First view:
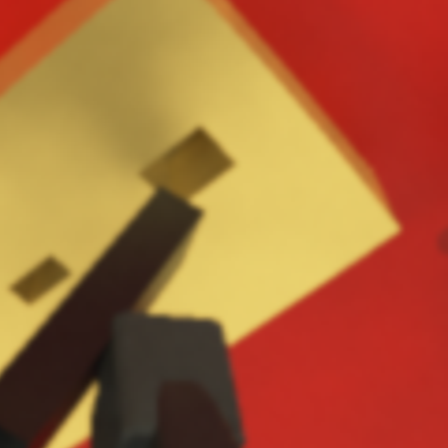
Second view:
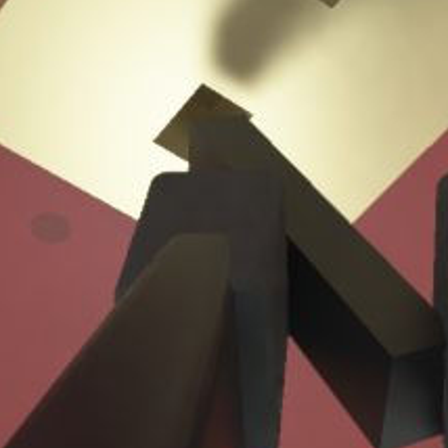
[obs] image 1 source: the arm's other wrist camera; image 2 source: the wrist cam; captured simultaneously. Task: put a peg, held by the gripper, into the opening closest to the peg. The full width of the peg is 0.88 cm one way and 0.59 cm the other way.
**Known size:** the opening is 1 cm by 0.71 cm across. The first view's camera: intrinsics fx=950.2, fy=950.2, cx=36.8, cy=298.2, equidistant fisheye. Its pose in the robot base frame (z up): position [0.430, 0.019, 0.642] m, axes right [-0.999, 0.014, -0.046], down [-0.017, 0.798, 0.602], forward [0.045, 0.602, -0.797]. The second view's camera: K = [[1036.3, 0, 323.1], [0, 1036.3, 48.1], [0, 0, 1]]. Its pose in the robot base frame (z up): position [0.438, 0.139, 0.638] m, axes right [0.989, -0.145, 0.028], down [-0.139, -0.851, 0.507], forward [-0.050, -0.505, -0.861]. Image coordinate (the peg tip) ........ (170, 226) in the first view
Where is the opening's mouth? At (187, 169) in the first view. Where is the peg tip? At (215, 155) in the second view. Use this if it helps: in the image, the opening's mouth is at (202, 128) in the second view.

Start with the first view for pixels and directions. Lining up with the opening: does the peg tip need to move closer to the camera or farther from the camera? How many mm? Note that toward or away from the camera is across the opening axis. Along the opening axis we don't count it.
2.0 mm closer
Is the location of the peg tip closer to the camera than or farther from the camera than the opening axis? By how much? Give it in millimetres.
2.0 mm farther
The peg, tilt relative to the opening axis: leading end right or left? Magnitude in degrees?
27 deg right
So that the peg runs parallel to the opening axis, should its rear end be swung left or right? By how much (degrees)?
27 deg right
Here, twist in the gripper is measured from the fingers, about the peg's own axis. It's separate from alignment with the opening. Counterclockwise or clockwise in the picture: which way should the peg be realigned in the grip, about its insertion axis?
counterclockwise
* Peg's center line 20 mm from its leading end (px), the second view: (302, 258)
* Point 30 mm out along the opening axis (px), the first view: (213, 324)
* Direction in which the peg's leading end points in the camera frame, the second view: [-0.47, -0.37, 0.81]
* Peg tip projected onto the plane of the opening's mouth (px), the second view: (220, 107)
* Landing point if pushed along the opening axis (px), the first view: (165, 186)
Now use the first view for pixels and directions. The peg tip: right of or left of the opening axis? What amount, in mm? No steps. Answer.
3.0 mm left
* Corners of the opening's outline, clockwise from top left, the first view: (136, 174), (200, 124), (237, 164), (174, 211)
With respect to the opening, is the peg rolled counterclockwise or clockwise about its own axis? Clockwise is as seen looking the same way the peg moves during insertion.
Counterclockwise
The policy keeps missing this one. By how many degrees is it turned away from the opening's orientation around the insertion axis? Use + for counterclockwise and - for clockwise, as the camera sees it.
31°
